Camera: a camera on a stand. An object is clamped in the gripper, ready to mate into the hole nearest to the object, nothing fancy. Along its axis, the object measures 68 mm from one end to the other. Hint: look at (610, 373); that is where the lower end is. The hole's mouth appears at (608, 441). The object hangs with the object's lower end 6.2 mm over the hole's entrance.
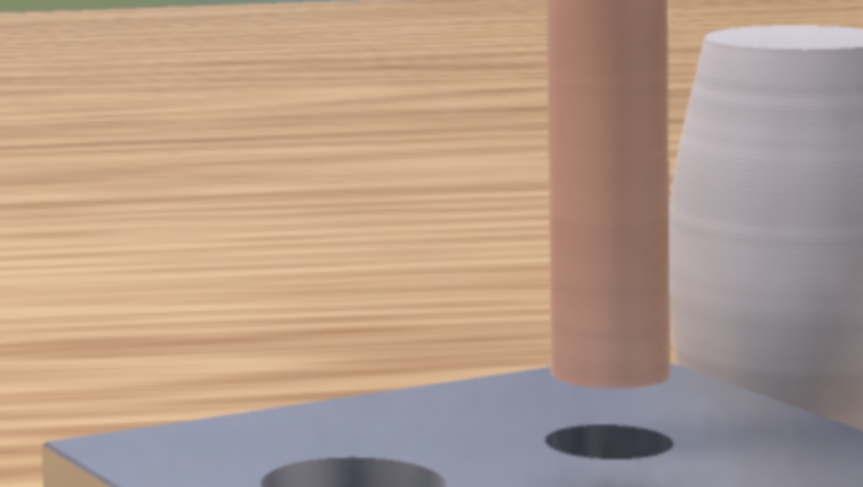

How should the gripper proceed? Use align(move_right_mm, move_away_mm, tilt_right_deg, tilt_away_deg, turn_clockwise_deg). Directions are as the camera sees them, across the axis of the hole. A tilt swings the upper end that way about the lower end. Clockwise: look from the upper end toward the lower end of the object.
align(-0.2, 0.0, 0, 0, 0)
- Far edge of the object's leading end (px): (610, 359)
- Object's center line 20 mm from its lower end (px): (608, 151)
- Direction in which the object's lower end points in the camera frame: [0.03, 0.99, 0.10]
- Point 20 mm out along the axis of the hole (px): (607, 221)
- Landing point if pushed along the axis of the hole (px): (610, 441)
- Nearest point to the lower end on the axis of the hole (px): (608, 373)
